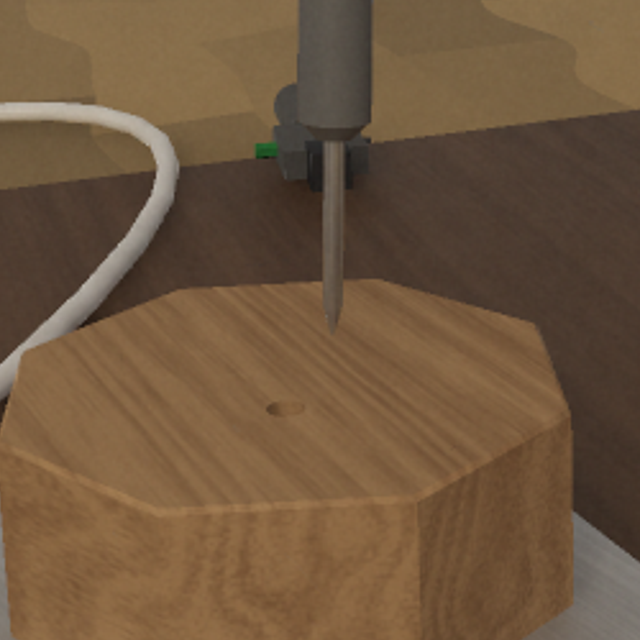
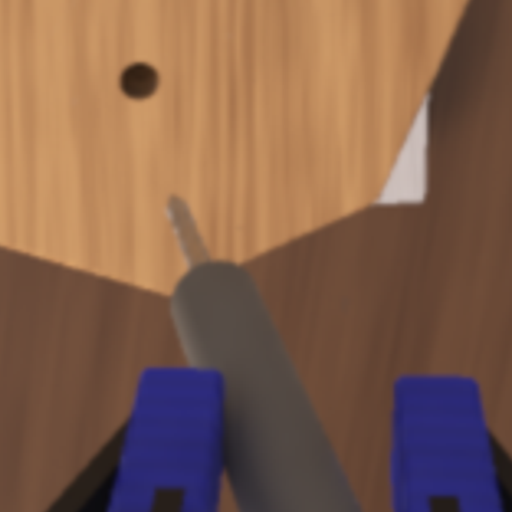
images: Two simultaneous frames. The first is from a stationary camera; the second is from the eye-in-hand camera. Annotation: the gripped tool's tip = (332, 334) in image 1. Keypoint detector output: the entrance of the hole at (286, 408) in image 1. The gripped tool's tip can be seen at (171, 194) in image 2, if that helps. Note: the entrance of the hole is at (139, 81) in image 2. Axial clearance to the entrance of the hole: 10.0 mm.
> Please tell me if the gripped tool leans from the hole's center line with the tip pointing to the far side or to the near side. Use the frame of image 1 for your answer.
near side

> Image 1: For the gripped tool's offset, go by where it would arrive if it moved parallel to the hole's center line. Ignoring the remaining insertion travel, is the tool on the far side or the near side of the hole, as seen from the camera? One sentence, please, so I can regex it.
It is on the near side.

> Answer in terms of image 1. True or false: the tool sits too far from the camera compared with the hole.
False

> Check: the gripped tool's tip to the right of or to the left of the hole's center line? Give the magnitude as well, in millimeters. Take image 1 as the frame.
right, 5 mm

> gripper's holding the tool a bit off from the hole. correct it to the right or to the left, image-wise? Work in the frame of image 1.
to the left

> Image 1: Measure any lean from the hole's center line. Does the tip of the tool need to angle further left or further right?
Further right

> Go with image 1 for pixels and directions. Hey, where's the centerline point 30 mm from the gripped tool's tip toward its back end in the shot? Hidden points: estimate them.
(335, 26)

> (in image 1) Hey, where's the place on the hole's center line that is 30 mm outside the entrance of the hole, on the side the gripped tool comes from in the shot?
(271, 119)

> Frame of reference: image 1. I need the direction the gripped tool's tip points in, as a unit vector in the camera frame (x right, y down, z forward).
[-0.01, 0.98, 0.18]

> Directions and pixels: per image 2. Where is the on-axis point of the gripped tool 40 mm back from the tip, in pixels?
(267, 431)

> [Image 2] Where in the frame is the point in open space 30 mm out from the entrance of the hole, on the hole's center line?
(167, 218)

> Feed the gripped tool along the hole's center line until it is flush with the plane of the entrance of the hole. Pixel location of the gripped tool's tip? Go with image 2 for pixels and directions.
(162, 151)

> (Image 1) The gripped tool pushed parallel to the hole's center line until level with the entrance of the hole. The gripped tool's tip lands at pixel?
(336, 431)

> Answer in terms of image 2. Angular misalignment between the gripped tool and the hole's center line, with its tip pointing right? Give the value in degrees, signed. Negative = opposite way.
-4

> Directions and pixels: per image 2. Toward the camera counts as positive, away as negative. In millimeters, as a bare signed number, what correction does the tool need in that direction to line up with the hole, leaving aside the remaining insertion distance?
8
